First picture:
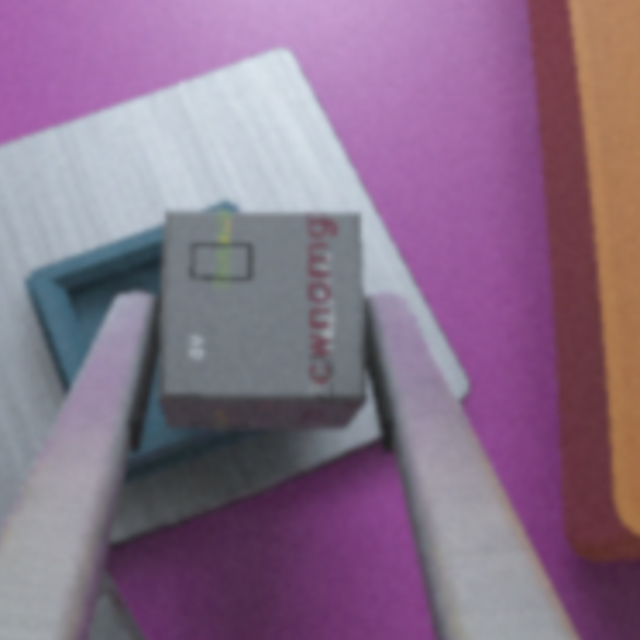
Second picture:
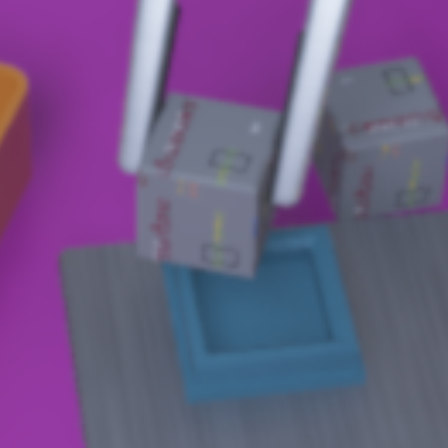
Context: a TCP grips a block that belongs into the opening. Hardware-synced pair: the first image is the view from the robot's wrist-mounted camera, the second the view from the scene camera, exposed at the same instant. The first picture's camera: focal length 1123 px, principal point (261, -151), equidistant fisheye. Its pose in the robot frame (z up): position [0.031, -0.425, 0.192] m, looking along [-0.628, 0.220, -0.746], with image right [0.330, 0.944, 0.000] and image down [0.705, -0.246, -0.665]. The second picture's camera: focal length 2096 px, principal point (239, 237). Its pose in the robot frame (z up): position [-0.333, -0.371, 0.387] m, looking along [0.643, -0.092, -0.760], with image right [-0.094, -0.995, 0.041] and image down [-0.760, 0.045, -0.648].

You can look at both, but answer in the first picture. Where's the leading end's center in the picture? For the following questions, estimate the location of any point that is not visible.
(257, 346)
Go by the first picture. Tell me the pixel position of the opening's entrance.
(168, 329)
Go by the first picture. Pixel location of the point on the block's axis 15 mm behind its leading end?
(260, 325)
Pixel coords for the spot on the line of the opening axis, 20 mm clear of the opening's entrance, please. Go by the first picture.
(159, 291)
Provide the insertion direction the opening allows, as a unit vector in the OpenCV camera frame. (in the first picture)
[0.00, 0.67, 0.75]
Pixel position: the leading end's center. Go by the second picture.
(209, 229)
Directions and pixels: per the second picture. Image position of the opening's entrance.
(263, 293)
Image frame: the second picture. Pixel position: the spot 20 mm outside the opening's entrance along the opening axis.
(267, 238)
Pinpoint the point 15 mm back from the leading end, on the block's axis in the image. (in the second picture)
(210, 182)
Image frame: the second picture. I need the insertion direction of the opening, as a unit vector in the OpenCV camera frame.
[-0.04, 0.65, 0.76]
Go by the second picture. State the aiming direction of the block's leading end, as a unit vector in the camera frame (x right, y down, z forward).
[-0.03, 0.71, 0.71]
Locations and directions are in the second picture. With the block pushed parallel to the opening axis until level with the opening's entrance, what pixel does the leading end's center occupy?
(208, 260)
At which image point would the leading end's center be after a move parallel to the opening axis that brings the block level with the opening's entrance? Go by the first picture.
(257, 365)
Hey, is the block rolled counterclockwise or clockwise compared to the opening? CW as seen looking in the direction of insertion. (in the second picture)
clockwise
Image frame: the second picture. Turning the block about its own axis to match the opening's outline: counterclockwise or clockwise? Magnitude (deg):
counterclockwise, 23.3°
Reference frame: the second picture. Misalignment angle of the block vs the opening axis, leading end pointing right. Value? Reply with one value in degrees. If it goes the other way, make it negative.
1.0
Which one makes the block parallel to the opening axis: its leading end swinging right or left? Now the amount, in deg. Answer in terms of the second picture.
left, 1.0°
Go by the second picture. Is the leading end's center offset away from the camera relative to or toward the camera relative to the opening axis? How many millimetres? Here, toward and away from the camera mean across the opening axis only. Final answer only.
away, 9.1 mm
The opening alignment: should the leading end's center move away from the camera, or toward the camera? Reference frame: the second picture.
toward
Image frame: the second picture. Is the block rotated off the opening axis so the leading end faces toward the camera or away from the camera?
toward
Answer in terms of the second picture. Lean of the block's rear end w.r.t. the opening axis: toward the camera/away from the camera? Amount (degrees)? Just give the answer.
away, 4.5°
